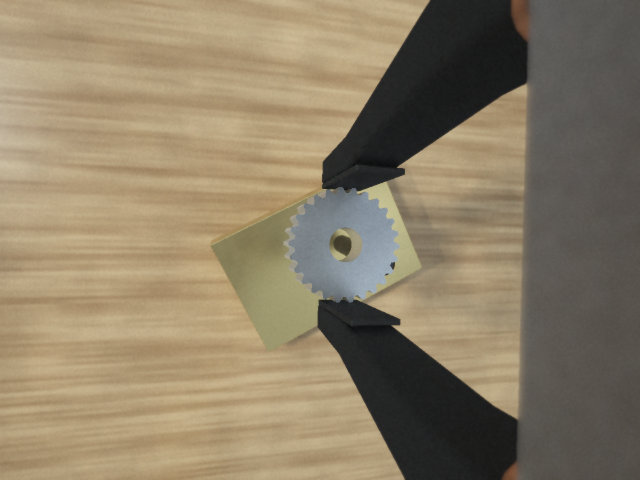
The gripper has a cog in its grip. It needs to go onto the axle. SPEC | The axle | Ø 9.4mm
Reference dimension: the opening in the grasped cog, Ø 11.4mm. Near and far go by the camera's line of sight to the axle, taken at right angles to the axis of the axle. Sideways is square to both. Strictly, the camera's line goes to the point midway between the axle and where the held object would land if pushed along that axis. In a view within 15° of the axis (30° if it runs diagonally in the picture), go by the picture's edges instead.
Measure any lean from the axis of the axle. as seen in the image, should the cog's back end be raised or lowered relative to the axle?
it should be lowered.

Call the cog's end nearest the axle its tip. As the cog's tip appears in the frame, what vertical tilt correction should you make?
Tip tilted up

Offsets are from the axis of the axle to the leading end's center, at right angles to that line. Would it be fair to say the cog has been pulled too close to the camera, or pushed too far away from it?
pulled

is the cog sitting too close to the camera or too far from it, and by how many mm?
too close to the camera, 23.5 mm

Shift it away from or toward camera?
Away
